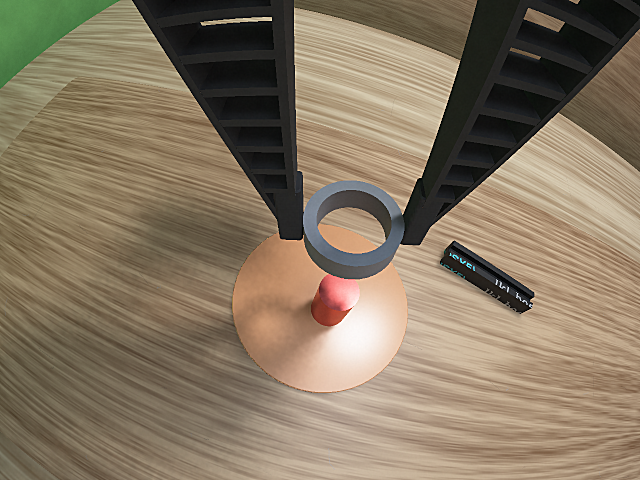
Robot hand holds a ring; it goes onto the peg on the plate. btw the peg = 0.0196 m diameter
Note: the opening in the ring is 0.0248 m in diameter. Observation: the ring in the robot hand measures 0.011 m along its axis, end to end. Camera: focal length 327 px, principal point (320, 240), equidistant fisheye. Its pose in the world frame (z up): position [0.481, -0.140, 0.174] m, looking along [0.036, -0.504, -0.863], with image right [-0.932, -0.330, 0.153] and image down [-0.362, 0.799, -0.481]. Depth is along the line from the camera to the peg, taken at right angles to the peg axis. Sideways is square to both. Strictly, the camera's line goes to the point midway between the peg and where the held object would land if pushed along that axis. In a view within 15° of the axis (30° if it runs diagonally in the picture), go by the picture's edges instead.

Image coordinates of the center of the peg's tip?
(339, 290)
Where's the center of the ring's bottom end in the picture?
(351, 236)
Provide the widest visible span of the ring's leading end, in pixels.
94 px
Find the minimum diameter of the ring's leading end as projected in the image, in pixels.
81 px
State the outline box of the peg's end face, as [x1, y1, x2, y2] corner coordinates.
[319, 271, 359, 310]
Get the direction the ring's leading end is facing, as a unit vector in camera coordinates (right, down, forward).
[-0.03, 0.50, 0.87]
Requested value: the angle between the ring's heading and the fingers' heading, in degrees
0 degrees
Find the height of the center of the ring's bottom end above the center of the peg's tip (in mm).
45 mm
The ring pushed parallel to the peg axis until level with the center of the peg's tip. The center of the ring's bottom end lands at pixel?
(328, 282)
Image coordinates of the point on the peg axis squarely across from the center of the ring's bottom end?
(365, 247)
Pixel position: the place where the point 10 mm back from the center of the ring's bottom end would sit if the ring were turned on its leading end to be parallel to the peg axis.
(358, 221)
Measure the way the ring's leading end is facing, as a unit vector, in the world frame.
[-0.12, -0.03, -0.99]
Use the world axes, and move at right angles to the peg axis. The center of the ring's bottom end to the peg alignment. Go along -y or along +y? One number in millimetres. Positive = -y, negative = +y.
-2
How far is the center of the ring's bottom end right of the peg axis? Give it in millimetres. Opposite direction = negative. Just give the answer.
-6
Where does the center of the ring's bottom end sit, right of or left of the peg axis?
Left
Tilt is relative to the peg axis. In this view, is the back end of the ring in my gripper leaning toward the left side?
Yes
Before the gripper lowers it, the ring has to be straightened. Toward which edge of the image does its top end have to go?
Right
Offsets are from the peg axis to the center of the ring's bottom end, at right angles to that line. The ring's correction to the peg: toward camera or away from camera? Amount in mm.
Toward camera, 1 mm.
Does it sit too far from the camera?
Yes.
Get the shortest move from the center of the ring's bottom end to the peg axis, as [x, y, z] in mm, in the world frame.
[-6.1, 2.0, 0.0]
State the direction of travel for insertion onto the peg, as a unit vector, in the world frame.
[0.00, 0.00, -1.00]
